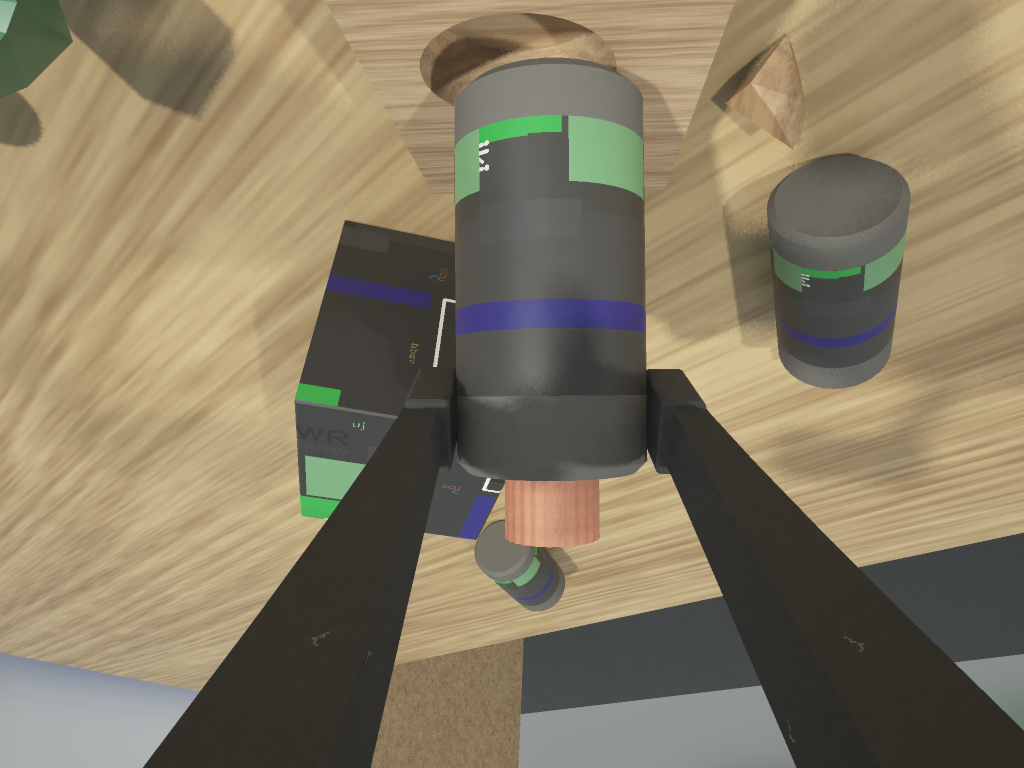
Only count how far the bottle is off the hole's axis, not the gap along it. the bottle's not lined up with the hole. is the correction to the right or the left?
to the left
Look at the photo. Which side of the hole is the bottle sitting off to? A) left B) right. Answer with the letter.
B
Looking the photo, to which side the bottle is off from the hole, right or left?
Right
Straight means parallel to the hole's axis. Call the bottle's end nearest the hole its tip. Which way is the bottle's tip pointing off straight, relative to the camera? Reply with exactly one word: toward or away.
toward
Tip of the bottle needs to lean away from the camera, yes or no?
Yes
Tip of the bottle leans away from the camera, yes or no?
No
